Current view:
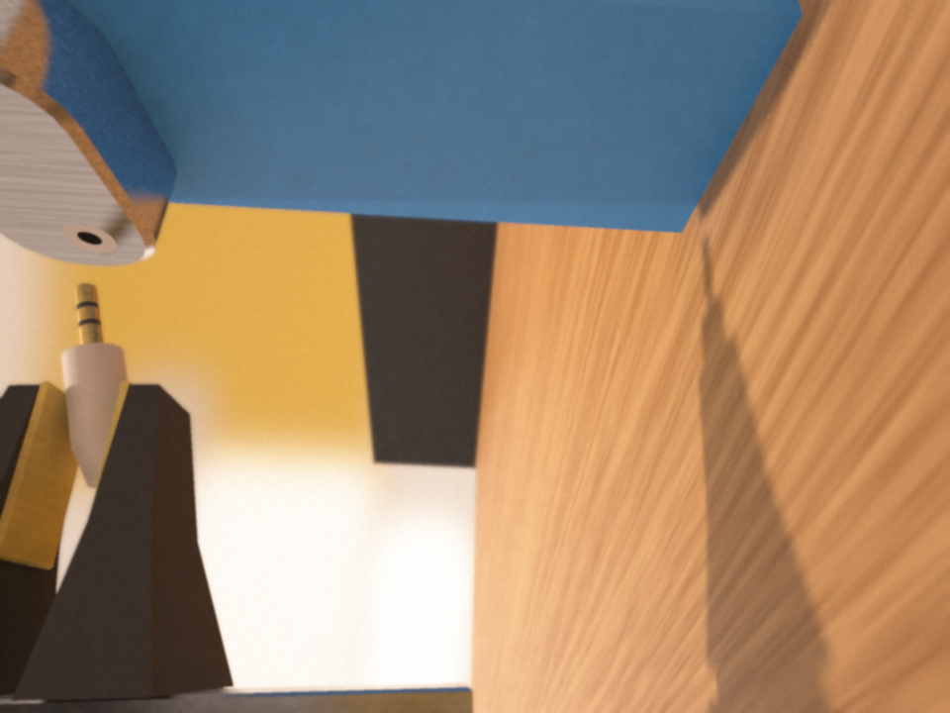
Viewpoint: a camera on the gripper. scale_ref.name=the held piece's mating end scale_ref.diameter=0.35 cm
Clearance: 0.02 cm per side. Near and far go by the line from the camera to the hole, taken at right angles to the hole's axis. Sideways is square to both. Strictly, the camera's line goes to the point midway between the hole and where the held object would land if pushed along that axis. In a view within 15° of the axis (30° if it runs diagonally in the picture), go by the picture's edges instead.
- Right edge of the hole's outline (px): (102, 242)
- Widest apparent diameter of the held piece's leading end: 16 px
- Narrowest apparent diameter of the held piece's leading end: 7 px
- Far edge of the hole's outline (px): (88, 243)
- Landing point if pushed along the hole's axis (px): (92, 267)
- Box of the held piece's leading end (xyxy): [77, 282, 93, 289]
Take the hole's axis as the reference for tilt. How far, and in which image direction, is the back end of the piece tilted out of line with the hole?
19° to the right
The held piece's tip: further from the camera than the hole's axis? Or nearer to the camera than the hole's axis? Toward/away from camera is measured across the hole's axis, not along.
Further
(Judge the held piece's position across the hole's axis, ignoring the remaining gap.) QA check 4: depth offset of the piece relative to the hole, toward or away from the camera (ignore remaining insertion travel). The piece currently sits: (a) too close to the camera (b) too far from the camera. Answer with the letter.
b
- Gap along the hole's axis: 4.1 mm
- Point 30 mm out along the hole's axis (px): (30, 400)
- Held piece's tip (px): (85, 286)
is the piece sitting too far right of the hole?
yes
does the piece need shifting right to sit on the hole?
no
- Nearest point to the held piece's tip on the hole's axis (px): (82, 258)
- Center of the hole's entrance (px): (89, 238)
